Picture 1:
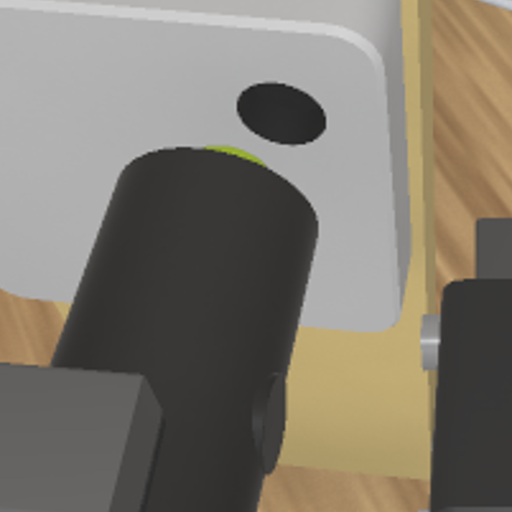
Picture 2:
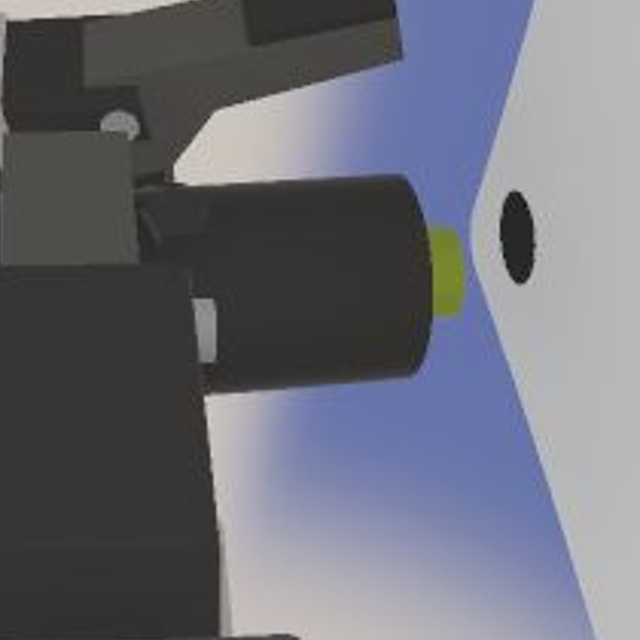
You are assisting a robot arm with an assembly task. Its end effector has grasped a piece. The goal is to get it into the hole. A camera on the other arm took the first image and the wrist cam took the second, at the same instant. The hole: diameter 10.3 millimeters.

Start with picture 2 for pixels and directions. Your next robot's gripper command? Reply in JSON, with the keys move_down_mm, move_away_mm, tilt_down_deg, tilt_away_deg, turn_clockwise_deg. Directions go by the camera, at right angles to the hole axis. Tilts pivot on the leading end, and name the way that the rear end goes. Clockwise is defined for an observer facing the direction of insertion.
{"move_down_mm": -2.9, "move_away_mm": 2.5, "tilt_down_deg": 1, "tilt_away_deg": 0, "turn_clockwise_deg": 0}
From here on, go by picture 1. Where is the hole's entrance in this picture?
(281, 115)
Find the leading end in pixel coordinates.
(230, 172)
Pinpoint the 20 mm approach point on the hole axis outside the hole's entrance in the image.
(241, 257)
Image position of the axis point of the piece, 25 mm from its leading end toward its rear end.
(171, 373)
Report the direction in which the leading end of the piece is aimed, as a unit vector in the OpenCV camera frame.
[0.11, -0.83, 0.55]
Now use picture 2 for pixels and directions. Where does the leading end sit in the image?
(450, 271)
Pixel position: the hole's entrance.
(517, 237)
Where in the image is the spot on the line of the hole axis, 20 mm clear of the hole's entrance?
(342, 253)
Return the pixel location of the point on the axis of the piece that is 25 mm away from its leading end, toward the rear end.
(218, 289)
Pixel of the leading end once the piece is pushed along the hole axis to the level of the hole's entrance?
(527, 263)
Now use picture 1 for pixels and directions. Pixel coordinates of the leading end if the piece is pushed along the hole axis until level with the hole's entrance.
(248, 112)
